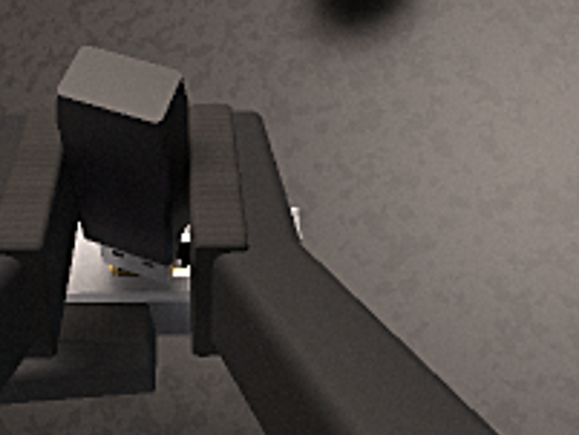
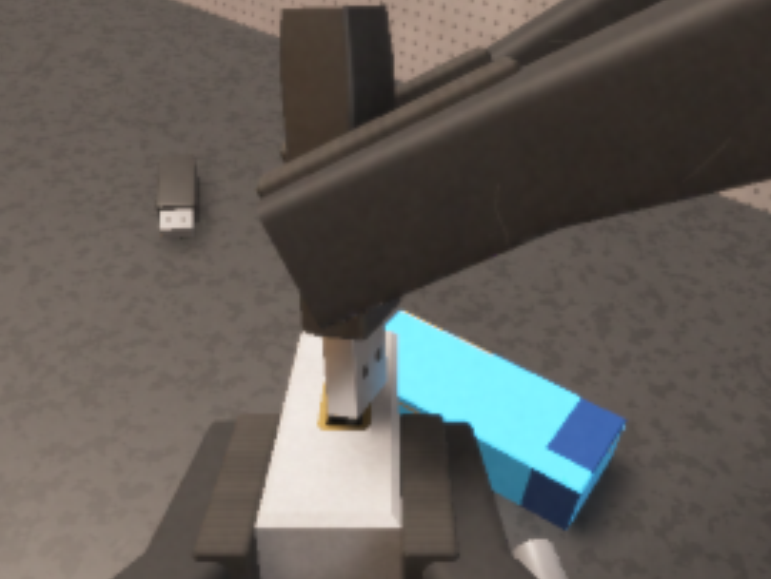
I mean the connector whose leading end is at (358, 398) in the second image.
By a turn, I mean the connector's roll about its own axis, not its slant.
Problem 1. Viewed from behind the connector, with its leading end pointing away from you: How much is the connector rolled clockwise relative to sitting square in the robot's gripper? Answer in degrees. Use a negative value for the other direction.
20
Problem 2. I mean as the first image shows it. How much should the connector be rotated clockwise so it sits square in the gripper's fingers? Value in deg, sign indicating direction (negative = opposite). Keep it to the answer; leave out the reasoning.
-20
